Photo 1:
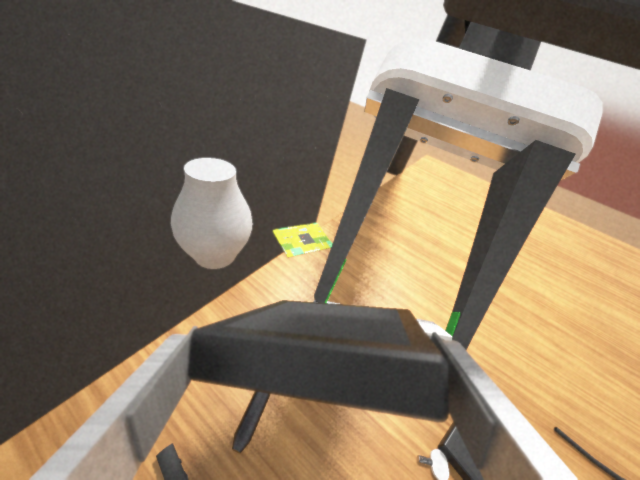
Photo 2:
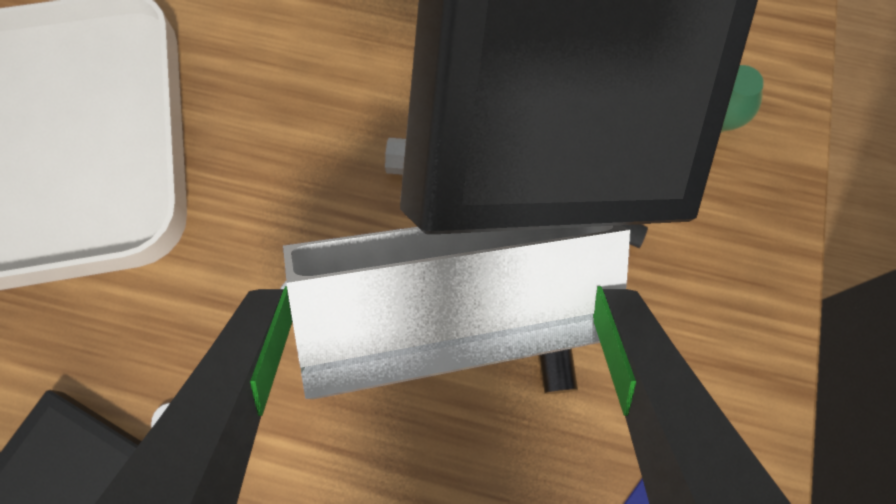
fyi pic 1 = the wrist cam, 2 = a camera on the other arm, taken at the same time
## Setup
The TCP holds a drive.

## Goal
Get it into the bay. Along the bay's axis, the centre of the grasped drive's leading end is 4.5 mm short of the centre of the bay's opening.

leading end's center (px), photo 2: [557, 217]
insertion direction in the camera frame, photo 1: [0.09, 0.05, 0.99]
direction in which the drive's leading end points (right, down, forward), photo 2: [-0.11, 0.92, 0.38]
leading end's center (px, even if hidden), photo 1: [341, 318]
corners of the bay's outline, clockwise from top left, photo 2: [290, 247], [582, 205], [620, 228], [294, 278]
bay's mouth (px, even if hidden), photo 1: [375, 342]
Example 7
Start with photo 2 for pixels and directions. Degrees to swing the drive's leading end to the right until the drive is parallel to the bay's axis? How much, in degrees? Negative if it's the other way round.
+9.4
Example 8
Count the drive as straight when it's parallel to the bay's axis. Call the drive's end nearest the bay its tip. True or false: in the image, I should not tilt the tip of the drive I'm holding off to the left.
True
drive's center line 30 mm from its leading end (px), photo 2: [590, 41]
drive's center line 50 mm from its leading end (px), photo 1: [310, 359]
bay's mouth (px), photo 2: [455, 237]
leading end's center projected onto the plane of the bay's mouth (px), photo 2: [556, 241]
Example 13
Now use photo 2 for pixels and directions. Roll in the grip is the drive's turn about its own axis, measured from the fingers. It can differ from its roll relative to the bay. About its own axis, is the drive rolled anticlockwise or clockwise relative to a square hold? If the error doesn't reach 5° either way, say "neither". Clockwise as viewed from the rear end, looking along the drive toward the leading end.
neither
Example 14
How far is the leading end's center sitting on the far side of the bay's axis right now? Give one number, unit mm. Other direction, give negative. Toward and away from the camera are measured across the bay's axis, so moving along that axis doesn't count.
-2.6
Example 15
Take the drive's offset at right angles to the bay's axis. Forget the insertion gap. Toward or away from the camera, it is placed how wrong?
Too much toward the camera
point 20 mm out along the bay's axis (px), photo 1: [383, 363]
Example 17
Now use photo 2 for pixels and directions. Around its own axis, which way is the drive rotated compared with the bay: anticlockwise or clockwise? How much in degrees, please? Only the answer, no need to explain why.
anticlockwise, 8.3°
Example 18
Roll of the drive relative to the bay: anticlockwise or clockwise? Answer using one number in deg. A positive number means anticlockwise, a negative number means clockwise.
+8.3
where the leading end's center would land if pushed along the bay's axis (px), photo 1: [341, 315]
